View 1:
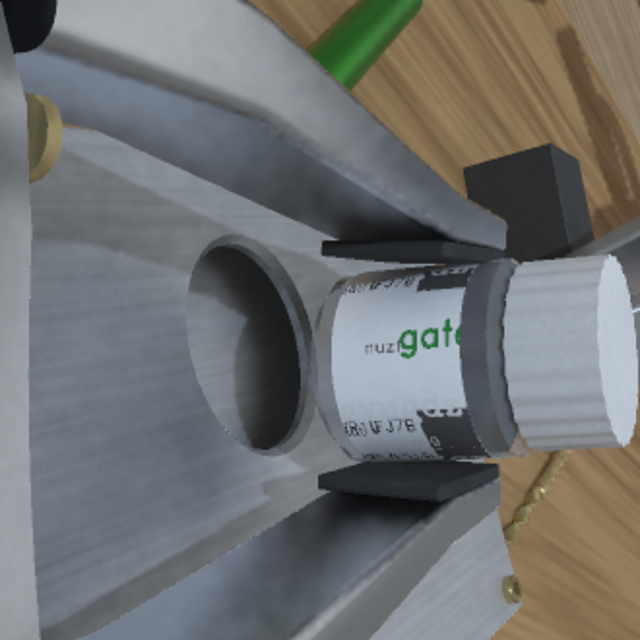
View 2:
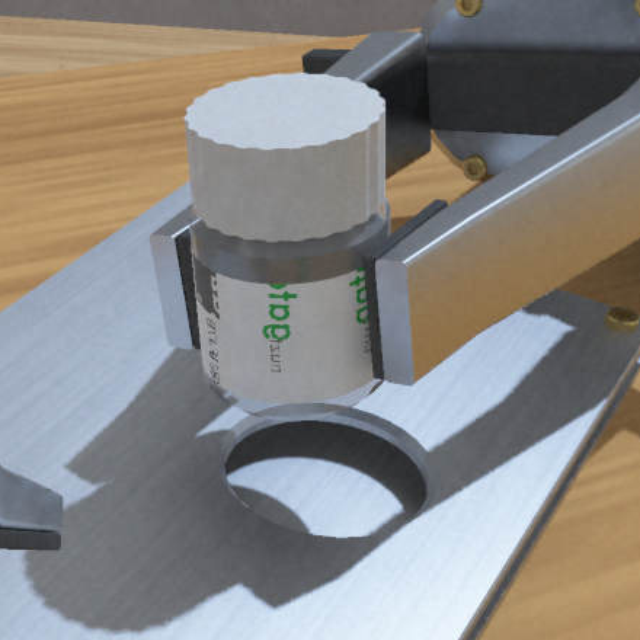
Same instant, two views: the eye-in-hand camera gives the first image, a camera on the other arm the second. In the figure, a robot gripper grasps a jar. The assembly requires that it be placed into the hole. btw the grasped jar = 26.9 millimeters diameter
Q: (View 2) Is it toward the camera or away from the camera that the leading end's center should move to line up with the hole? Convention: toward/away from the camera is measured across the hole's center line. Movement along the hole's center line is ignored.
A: Toward

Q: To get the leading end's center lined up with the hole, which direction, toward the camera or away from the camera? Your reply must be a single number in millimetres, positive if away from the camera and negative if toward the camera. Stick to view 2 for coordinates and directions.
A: -1.6

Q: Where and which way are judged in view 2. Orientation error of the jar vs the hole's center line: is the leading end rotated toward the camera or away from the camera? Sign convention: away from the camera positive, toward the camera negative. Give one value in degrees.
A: 0
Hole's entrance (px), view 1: [257, 344]
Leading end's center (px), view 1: [348, 369]
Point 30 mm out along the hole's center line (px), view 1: [434, 298]
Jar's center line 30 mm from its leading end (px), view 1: [549, 355]
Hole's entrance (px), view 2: [327, 465]
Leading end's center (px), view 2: [296, 377]
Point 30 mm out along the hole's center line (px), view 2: [356, 290]
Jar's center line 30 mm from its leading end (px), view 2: [287, 181]
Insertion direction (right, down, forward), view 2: [-0.09, 0.75, 0.65]
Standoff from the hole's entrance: 13.8 mm
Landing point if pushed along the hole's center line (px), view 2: [286, 453]
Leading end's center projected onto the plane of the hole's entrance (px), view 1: [270, 387]

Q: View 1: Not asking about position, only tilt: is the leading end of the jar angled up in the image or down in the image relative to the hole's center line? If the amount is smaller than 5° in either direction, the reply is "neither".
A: Up

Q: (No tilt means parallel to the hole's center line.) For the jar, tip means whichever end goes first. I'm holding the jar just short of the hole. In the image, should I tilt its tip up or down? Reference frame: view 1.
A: Down
